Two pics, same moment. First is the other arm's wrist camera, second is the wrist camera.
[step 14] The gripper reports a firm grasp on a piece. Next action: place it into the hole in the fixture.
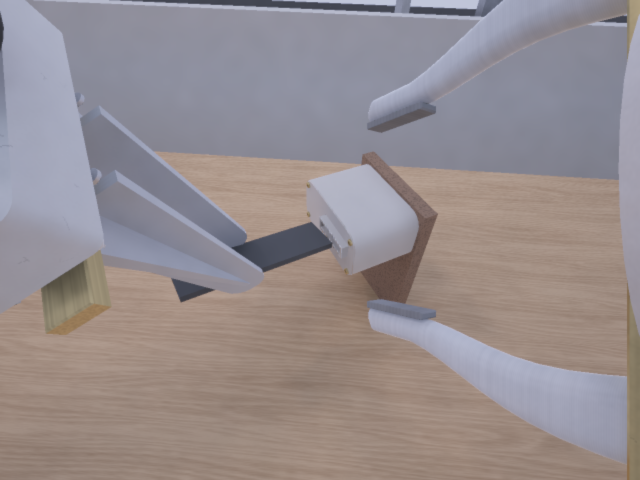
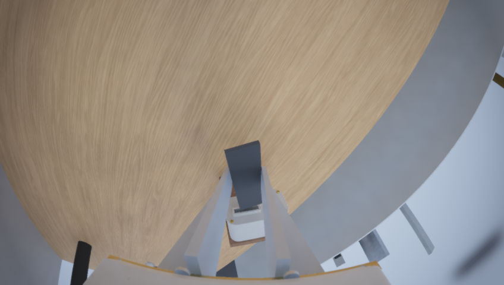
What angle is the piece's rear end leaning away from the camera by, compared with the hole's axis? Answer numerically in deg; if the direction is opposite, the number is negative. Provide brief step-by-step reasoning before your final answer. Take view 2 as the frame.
If it were straight, the piece would be seen about 33° from end-on
It's seen about 26° from end-on
Its rear end leans 33 - 26 = 7° towards the camera, so its tip points away from the camera
Answer: -7

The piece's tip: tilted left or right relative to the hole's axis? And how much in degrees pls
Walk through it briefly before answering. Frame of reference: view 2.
Tip at (251, 205)
50 mm back along its center line: (247, 181)
If it were straight, that would be at (251, 176)
The difference has a component of 4.0 px left
At about 1.1 px/mm, that's 4.0 / 1.1 = 3.6 mm
Its rear end leans asin(3.6 / 50) = 4° that way, so its tip points right
Answer: 4 deg right

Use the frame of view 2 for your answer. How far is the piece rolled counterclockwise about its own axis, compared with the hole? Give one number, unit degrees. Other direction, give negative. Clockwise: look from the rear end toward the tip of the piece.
6

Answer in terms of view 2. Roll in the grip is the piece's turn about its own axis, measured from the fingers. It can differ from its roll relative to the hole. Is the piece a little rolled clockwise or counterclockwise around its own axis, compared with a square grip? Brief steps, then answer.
Across its tip, its midline runs from (239, 208) to (262, 201)
Square in the fingers, that would run from (239, 205) to (262, 205)
So it's rolled about 19° counterclockwise
Answer: Counterclockwise

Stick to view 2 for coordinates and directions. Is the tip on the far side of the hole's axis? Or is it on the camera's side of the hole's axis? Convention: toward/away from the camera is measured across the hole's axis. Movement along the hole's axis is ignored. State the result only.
Far side

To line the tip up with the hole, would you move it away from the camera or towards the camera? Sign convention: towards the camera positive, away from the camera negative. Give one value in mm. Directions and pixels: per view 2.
2.6
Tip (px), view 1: (321, 234)
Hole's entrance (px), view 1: (329, 237)
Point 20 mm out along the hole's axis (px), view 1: (302, 246)
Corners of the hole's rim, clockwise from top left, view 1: (320, 221), (339, 248), (338, 253), (320, 226)
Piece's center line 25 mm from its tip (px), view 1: (288, 245)
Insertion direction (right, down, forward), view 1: [0.90, -0.31, 0.31]
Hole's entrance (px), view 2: (246, 208)
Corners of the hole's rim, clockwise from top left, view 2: (233, 208), (257, 204), (258, 208), (234, 212)
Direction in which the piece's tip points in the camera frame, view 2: [0.06, 0.69, 0.72]
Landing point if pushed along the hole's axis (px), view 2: (251, 206)
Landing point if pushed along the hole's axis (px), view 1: (325, 232)
